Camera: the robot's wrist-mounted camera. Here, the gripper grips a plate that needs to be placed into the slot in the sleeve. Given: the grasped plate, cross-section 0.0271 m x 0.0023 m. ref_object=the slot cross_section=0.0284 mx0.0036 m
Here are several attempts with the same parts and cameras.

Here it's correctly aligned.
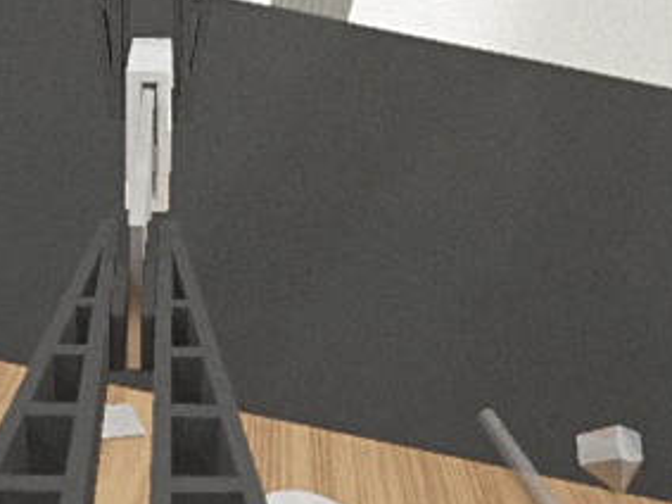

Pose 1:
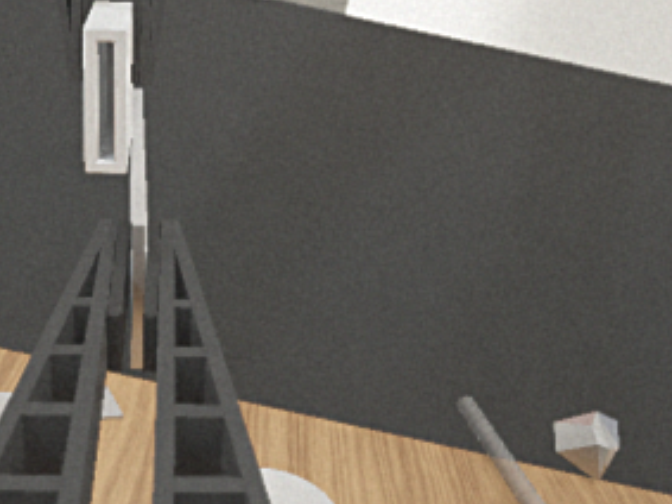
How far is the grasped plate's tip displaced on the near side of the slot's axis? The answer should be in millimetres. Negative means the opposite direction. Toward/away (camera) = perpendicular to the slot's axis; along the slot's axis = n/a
-6

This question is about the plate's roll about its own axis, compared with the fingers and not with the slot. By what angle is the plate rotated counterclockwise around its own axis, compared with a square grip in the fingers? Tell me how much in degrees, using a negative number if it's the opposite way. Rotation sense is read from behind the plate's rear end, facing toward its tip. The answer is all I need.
0

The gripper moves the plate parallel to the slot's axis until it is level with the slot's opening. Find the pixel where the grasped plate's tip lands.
(137, 135)

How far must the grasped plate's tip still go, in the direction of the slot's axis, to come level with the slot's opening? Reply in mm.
7 mm

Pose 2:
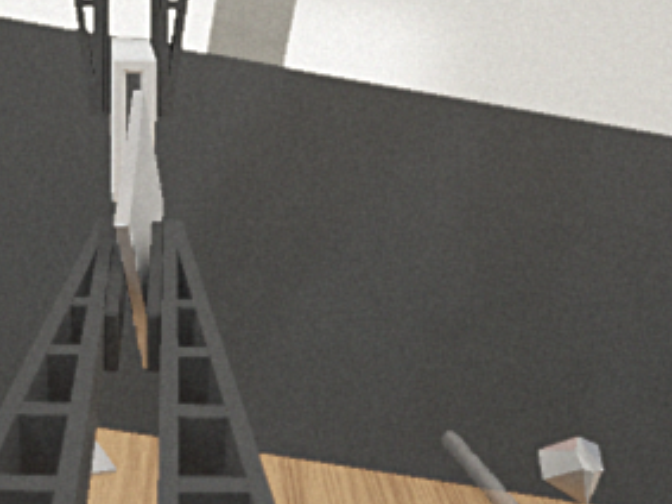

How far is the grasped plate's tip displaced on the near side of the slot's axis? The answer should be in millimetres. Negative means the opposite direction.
-2

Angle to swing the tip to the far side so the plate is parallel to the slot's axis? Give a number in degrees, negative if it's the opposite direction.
4

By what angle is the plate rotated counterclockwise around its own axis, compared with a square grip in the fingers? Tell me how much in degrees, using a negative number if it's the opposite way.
10

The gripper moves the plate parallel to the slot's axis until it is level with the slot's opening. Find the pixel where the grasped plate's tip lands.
(146, 137)

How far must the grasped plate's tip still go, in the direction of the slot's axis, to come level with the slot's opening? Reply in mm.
8 mm

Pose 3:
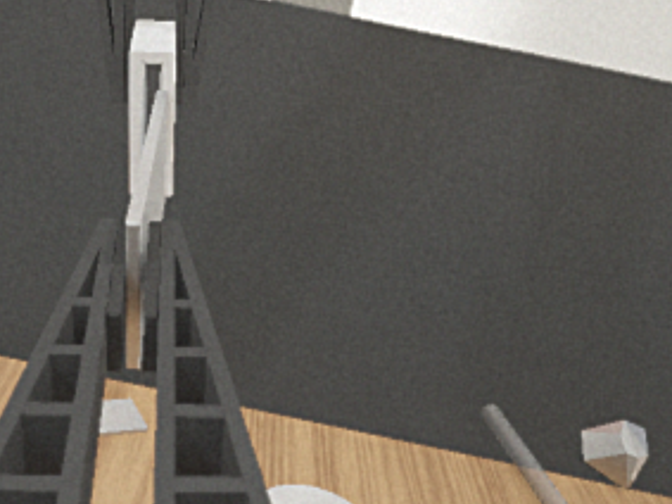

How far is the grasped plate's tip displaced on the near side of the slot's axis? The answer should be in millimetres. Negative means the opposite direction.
-5

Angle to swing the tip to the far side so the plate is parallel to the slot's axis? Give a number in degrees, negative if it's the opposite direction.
0

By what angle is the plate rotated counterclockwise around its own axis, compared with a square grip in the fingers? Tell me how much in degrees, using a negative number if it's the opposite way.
0

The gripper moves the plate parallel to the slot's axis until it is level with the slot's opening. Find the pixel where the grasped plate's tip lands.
(161, 146)

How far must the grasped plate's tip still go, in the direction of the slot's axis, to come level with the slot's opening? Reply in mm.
0 mm

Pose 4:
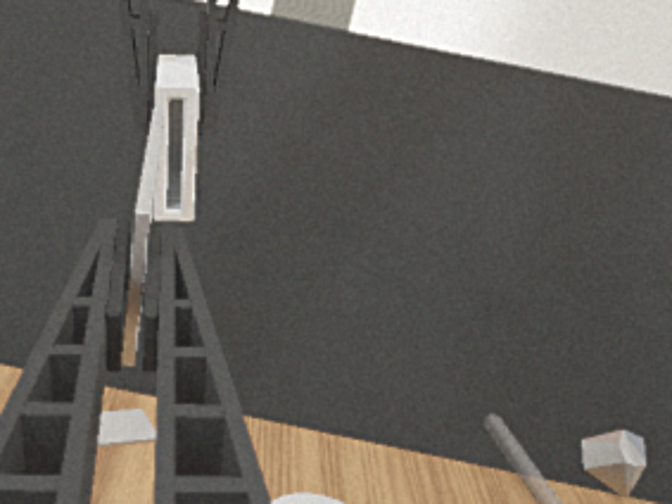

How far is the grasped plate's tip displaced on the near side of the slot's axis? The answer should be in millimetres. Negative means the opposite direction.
1

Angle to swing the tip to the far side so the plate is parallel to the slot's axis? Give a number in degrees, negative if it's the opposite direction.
-4

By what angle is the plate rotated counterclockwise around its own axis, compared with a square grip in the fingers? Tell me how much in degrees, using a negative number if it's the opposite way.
-5

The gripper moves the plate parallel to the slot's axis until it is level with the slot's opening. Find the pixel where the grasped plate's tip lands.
(153, 151)

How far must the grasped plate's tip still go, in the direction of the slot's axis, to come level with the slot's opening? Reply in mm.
8 mm

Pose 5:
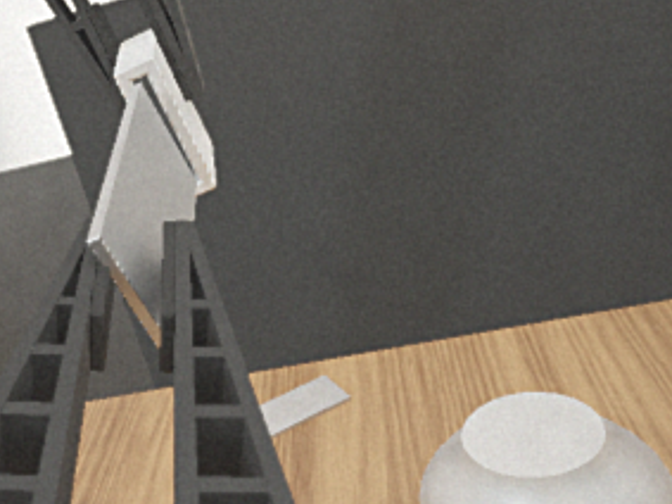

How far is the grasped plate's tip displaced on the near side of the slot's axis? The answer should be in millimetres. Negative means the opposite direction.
1

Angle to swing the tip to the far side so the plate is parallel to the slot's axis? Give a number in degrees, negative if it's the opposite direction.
3

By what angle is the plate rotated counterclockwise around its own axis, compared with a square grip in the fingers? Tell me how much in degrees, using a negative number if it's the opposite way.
30

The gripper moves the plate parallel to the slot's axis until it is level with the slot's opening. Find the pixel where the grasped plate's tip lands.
(165, 131)

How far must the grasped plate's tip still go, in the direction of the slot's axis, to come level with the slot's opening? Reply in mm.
3 mm

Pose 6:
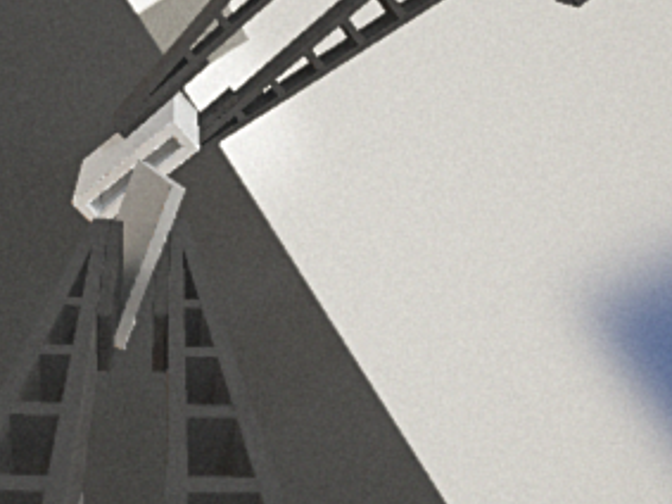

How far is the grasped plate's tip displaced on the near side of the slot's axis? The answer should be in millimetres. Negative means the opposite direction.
-2

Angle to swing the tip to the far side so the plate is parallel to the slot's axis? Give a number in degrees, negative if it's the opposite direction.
-20

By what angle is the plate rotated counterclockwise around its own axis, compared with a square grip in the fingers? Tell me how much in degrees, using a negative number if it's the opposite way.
-19

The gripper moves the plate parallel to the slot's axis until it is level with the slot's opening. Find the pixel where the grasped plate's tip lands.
(126, 183)

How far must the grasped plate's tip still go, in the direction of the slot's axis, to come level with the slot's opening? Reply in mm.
18 mm

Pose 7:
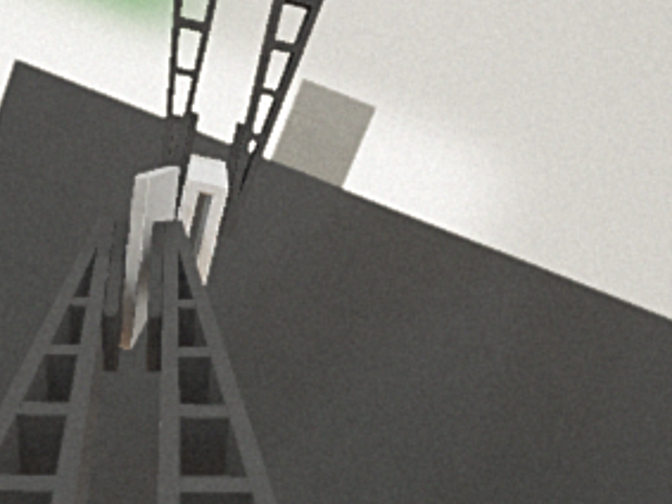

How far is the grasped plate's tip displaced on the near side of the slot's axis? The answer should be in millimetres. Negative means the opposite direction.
8

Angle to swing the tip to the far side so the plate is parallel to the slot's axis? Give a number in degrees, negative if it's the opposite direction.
-11

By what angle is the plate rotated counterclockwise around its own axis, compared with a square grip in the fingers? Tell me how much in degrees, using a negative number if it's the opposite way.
-5

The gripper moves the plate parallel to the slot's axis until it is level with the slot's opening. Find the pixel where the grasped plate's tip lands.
(169, 214)

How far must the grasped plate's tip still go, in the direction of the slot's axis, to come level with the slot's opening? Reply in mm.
9 mm
